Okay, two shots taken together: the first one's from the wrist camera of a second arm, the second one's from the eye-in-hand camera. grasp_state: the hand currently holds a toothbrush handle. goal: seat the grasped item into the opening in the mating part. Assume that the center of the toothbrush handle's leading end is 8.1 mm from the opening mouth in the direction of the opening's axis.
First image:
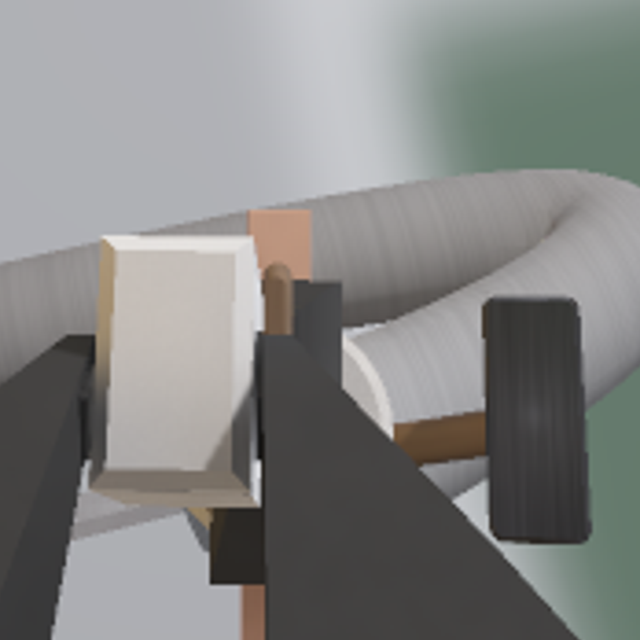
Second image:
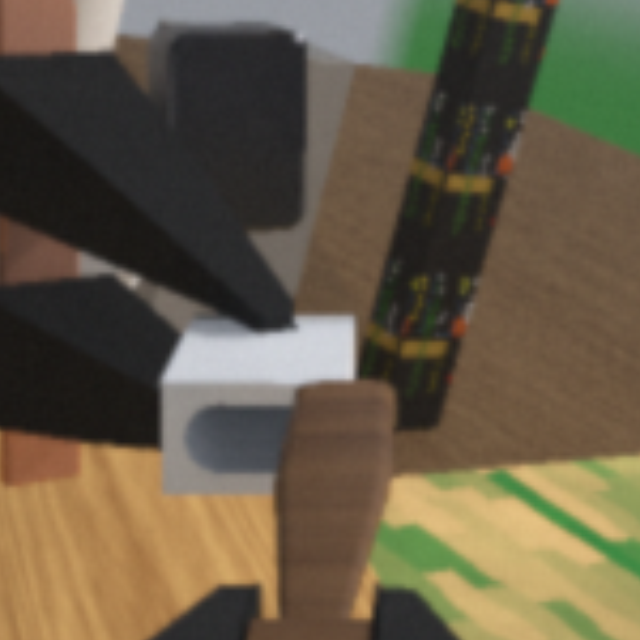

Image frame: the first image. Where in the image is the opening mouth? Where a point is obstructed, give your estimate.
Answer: (196, 400)
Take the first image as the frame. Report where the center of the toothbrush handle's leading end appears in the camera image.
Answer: (276, 306)
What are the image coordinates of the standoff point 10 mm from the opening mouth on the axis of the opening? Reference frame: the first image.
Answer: (201, 407)
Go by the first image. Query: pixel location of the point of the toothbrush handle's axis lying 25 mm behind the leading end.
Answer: (278, 333)
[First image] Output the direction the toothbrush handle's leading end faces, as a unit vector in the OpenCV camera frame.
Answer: [-0.03, -0.38, -0.92]
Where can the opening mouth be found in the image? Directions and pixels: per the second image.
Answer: (253, 439)
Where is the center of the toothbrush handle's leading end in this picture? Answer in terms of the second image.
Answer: (345, 388)
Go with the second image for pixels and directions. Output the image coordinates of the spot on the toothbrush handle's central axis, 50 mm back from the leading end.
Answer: (328, 516)
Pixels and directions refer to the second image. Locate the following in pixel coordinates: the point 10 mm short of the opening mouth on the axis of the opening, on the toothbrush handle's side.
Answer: (246, 461)
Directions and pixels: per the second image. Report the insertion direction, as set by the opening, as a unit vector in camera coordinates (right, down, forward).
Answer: [0.02, -0.16, 0.99]
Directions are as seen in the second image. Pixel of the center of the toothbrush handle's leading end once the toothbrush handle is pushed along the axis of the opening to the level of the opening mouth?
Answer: (347, 372)
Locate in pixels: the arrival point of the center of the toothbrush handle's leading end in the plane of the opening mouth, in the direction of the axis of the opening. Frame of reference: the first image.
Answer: (275, 296)
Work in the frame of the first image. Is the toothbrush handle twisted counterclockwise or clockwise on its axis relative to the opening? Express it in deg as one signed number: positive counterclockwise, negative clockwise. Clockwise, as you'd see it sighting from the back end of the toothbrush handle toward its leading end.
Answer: +1
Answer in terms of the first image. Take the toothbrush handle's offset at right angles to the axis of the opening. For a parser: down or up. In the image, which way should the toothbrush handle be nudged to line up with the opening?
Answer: down
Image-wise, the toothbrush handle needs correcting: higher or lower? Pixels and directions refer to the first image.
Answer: Lower
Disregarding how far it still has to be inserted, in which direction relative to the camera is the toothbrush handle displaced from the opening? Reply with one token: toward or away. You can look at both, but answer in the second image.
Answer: toward
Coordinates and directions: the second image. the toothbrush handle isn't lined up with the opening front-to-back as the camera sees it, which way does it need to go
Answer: back, away from the camera
